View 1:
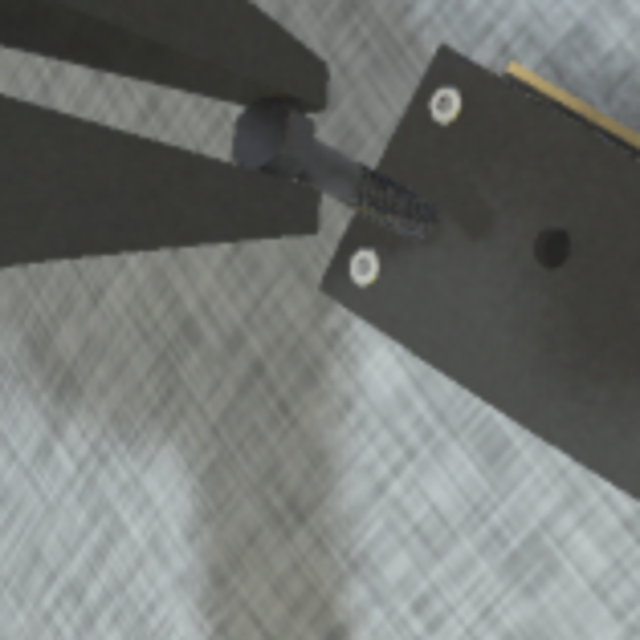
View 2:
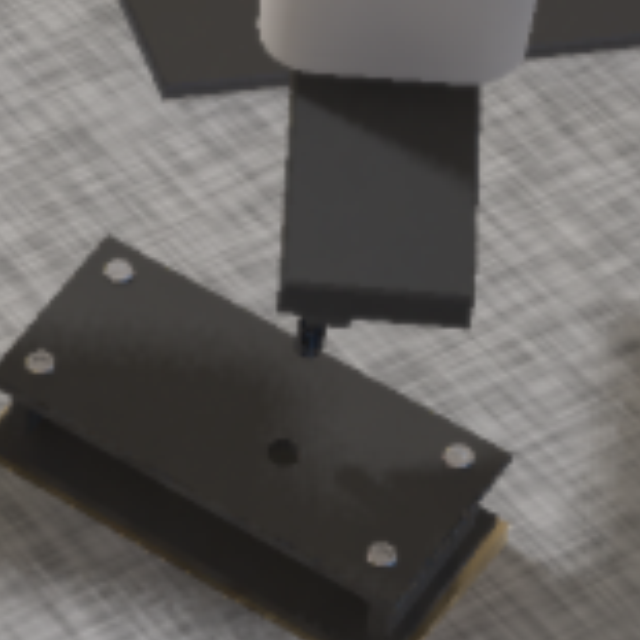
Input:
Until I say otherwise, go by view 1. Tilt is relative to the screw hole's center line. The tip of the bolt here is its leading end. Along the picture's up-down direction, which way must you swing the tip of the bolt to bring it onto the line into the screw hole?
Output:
Upward
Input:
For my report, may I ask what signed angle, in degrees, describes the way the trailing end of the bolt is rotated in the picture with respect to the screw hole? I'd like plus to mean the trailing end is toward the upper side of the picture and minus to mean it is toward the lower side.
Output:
+8°
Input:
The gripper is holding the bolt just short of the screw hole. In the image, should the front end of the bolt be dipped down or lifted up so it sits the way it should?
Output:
up
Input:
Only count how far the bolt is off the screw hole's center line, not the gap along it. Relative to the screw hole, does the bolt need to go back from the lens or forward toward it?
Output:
Forward toward the lens, 1.1 mm.
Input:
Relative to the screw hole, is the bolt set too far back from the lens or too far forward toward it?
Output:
Too far back from the lens, 1.1 mm.
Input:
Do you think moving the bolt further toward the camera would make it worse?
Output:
No
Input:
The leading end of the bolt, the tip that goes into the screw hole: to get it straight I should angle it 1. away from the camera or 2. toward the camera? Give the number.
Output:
1
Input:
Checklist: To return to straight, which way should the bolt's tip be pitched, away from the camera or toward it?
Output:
The tip should be pitched 2° away from the camera.
